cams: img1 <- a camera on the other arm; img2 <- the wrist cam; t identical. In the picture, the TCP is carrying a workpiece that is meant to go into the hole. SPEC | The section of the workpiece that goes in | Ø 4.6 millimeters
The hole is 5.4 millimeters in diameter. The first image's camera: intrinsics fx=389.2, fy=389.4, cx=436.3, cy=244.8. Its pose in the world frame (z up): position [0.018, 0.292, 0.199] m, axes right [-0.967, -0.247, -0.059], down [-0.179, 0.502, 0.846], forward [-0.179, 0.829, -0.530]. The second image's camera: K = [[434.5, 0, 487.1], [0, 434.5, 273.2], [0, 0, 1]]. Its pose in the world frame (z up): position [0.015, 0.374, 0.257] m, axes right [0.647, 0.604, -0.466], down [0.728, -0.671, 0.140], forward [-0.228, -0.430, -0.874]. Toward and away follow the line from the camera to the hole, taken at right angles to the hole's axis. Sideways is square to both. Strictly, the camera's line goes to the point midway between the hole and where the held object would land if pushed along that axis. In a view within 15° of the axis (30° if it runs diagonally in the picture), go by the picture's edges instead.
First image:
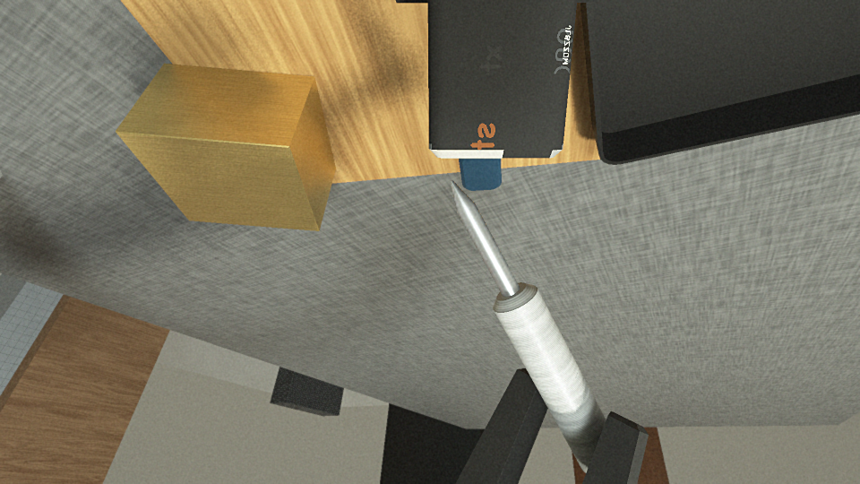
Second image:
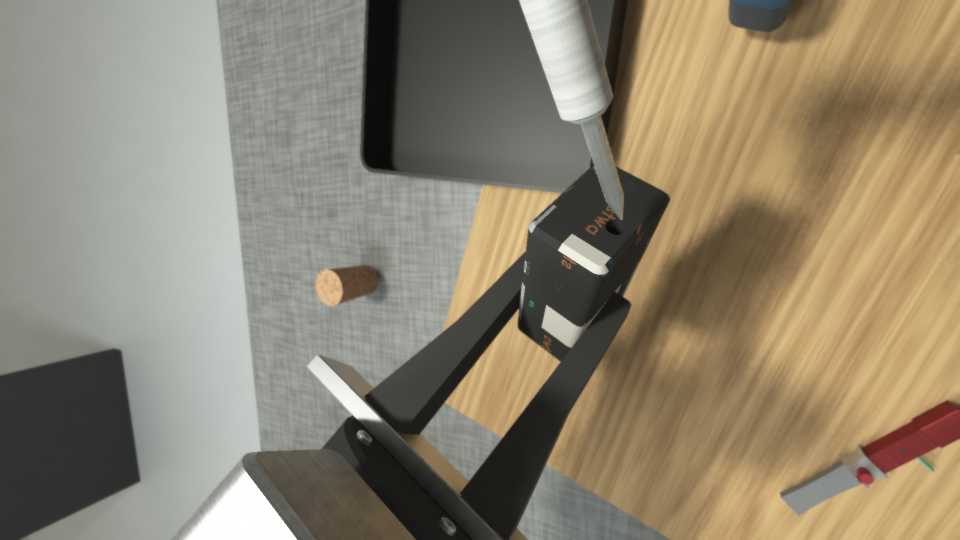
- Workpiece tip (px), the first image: (451, 181)
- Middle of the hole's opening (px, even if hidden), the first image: (458, 152)
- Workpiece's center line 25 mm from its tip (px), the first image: (502, 275)
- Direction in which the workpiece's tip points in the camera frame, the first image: [-0.49, -0.85, -0.19]
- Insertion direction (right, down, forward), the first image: [0.00, -0.95, -0.31]
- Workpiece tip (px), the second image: (621, 219)
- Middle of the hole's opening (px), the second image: (615, 227)
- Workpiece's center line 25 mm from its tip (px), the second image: (594, 133)
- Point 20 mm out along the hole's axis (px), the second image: (635, 171)
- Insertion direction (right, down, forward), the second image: [0.00, 0.57, 0.82]
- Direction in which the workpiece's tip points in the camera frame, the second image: [0.42, 0.71, 0.57]
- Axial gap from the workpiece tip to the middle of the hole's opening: 6 mm
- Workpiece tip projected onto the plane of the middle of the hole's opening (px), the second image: (615, 234)
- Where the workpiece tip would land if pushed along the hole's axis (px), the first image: (451, 153)
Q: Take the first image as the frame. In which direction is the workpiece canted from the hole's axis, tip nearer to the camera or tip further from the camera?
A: Further
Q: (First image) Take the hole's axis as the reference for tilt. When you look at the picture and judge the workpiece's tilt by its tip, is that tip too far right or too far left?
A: The tip is too far left.
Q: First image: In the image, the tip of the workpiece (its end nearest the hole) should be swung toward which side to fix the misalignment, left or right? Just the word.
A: right
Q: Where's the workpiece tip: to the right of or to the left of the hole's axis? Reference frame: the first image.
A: Left
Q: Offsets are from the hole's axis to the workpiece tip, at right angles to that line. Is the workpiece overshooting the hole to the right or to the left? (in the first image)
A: left
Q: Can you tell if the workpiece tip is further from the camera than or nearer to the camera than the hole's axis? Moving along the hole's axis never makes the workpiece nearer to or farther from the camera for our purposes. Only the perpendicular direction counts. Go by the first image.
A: Nearer
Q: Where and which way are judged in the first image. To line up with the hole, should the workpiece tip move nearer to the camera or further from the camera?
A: Further
